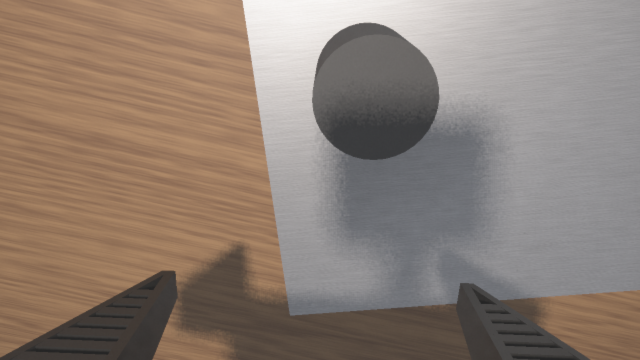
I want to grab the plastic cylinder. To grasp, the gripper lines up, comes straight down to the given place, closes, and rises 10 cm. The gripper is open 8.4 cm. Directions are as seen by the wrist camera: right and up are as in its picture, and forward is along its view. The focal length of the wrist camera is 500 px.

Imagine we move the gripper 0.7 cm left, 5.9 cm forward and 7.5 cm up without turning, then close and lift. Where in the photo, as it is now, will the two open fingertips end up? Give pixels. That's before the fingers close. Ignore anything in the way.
[201, 74] and [402, 82]

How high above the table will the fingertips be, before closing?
1.9 cm

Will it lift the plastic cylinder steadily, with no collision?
No

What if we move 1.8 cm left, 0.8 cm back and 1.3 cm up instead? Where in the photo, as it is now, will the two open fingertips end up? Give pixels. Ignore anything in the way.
[106, 242] and [403, 255]

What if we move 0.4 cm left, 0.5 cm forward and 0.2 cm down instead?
[167, 287] and [439, 298]
